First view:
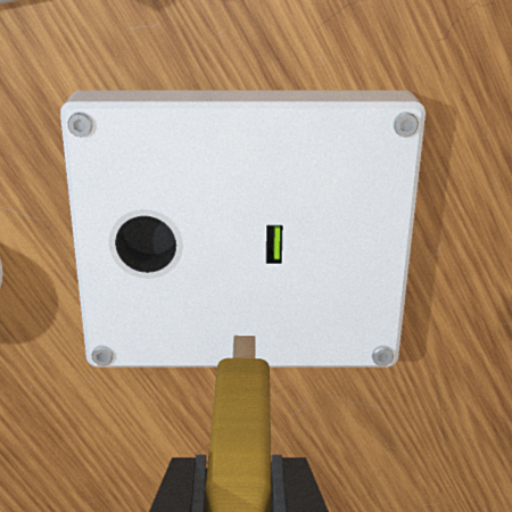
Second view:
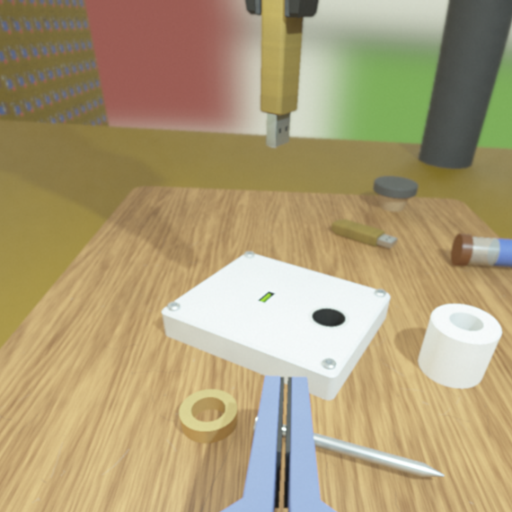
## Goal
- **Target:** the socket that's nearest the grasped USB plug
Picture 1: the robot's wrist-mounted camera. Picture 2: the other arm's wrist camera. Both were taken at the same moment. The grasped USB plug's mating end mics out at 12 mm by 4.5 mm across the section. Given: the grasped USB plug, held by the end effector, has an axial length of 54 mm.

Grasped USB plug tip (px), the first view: (244, 361)
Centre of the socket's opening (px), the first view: (274, 244)
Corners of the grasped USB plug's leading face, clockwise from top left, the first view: (233, 334), (256, 334), (255, 386), (233, 386)
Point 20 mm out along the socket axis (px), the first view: (277, 273)
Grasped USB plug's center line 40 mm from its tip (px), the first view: (239, 489)
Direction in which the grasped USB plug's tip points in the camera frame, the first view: [0.03, -0.48, 0.88]
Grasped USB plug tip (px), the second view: (277, 143)
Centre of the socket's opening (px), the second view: (266, 296)
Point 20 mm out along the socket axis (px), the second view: (267, 264)
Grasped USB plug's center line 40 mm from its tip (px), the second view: (282, 21)
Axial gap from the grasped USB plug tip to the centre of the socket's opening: 80.6 mm
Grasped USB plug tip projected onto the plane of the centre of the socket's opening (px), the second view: (273, 308)
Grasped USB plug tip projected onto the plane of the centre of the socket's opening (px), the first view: (243, 217)

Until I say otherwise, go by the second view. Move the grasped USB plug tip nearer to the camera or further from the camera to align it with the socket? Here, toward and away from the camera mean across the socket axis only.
Further

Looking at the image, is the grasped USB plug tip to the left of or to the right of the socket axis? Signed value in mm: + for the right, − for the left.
3.8

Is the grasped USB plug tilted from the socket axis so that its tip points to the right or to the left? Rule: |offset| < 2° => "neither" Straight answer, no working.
neither

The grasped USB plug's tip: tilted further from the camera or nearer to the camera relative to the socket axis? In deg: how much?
Further, 1°

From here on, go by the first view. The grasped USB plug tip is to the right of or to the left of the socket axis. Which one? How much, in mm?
Left, 8.6 mm

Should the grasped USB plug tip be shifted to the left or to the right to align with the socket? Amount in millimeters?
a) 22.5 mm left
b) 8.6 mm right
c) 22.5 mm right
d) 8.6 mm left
b
